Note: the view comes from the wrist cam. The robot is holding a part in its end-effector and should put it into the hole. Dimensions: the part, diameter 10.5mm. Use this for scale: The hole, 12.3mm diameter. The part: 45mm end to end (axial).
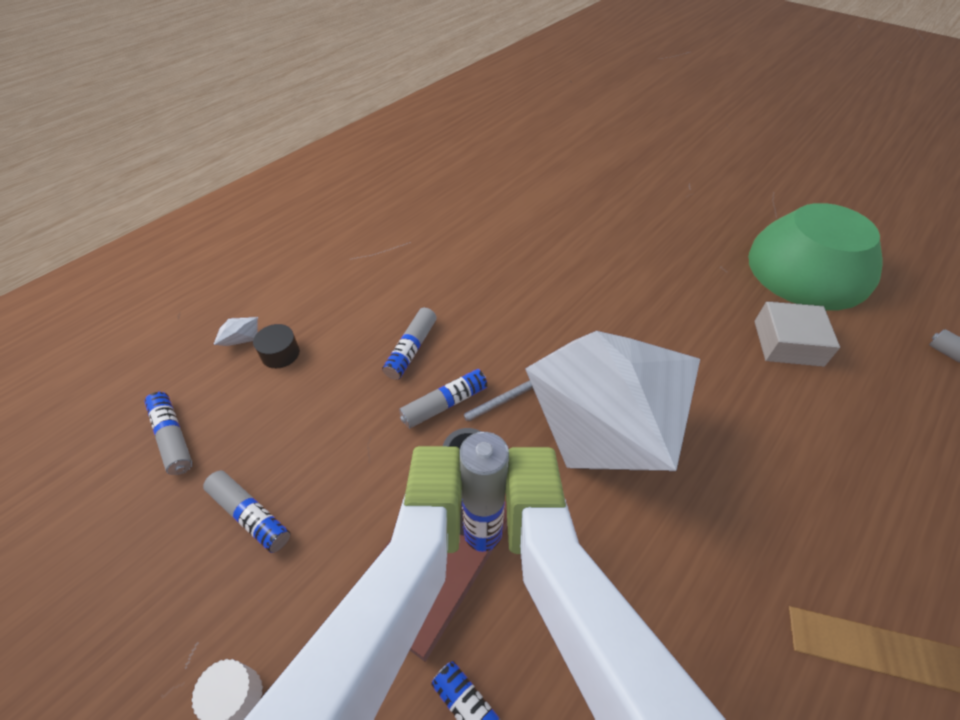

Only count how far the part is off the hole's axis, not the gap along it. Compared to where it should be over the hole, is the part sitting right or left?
right
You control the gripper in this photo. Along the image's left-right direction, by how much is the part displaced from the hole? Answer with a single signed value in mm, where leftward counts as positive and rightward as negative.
-4.5 mm
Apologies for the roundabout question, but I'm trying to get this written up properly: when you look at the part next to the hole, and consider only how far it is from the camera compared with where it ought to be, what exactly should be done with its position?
Move it farther from the camera
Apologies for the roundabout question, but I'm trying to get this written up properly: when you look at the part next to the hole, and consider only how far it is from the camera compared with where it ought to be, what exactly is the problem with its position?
It's too close to the camera
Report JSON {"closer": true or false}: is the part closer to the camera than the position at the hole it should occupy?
{"closer": true}
